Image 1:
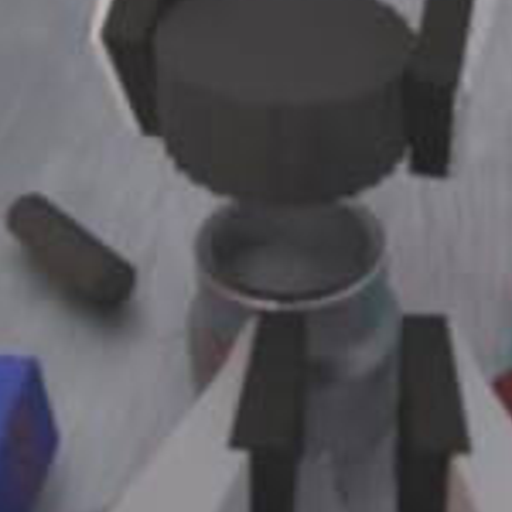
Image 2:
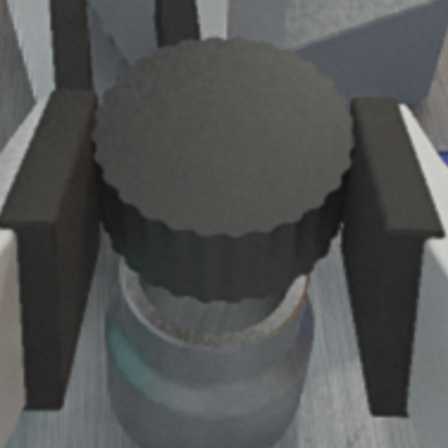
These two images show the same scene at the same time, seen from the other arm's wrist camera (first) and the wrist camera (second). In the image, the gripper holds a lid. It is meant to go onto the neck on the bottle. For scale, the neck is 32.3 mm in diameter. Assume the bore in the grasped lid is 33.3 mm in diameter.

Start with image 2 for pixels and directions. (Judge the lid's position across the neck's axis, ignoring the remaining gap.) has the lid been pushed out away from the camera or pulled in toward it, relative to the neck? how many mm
pulled in toward the camera, 1 mm

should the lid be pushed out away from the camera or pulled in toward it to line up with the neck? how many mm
pushed out away from the camera, 1 mm

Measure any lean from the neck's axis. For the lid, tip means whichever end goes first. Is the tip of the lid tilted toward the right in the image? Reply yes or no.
yes

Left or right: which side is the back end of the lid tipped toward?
Left

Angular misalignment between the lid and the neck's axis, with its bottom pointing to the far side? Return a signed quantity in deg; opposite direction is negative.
0

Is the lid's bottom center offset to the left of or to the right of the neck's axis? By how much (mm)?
0 mm
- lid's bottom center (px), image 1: x=286, y=133
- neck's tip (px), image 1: x=290, y=240
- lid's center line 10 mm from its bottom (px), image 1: x=286, y=76
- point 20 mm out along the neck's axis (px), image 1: x=286, y=138
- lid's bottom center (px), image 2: x=222, y=197
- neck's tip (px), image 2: x=215, y=264
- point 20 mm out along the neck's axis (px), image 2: x=221, y=192
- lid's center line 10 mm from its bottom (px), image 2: x=223, y=156
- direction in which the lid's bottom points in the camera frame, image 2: [-0.03, 0.70, 0.71]
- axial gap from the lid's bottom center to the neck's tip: 20 mm
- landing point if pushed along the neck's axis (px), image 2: x=215, y=269
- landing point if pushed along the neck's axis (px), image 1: x=291, y=235

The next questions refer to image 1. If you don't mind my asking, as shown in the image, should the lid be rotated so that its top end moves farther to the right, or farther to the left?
Its top end should move 2° farther to the left.

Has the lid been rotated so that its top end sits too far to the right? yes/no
yes
